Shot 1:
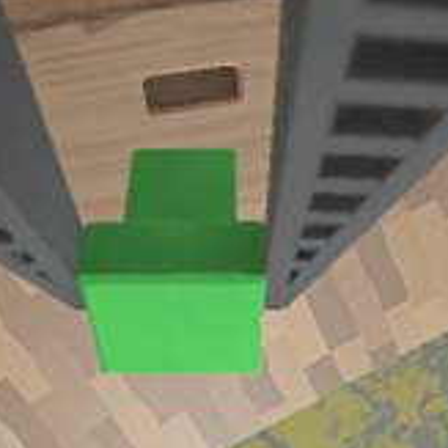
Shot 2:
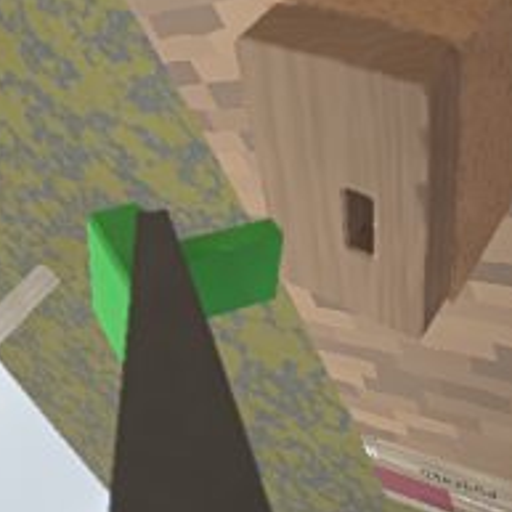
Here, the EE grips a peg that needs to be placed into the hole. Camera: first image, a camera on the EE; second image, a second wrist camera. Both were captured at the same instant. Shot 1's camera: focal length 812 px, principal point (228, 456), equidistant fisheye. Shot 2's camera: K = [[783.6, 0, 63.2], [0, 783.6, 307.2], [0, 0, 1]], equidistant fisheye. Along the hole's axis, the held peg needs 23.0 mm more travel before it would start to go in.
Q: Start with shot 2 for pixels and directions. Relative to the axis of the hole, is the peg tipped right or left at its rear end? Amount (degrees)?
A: 31° left
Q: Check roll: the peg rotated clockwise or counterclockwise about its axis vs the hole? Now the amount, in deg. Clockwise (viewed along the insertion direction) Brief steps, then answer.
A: Across its leading end, its midline runs from (269, 290) to (277, 225)
Matched to the hole, that would run from (270, 290) to (277, 224)
So it's rolled about 2° clockwise
Answer: 2° clockwise
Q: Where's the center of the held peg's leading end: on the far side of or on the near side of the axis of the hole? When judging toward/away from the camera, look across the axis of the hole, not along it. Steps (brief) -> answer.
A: Shot 2: leading end at (273, 258), hole at (359, 225)
Shot 1: leading end at (185, 159), hole at (192, 88)
Let g be the gap along the axis, d the offset away from shot 2's camera, and s the offset to the right in shot 2
s ≈ -10.3 mm
In shot 2 it looks 17.0 mm out along the axis: 0.8 g + 0.59 d + 0.02 s = 17.0
In shot 1 it looks 7.8 mm out along the axis: 0.27 g + 0.9 d - 0.35 s = 7.8
Solving: g = 23.2 mm, d = -2.3 mm
Answer: Near side
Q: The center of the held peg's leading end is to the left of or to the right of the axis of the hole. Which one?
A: Left
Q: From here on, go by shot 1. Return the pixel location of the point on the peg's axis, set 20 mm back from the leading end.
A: (180, 244)
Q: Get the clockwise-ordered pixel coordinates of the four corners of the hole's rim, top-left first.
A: (142, 78), (238, 65), (241, 99), (147, 113)
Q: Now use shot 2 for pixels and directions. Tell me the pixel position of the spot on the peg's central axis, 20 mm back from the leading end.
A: (189, 281)
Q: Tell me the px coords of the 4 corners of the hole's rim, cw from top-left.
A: (342, 189), (371, 199), (373, 259), (347, 248)
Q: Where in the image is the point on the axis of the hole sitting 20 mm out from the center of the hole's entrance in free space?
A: (314, 283)
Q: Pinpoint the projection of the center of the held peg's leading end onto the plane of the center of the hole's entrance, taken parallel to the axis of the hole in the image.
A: (327, 192)
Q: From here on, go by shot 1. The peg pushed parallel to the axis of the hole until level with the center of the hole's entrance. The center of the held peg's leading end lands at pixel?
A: (163, 130)
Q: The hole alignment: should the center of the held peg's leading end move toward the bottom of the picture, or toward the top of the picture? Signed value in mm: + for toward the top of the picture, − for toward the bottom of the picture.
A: 8.5
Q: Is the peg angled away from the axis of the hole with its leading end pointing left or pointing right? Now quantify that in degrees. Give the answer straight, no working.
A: 13° right
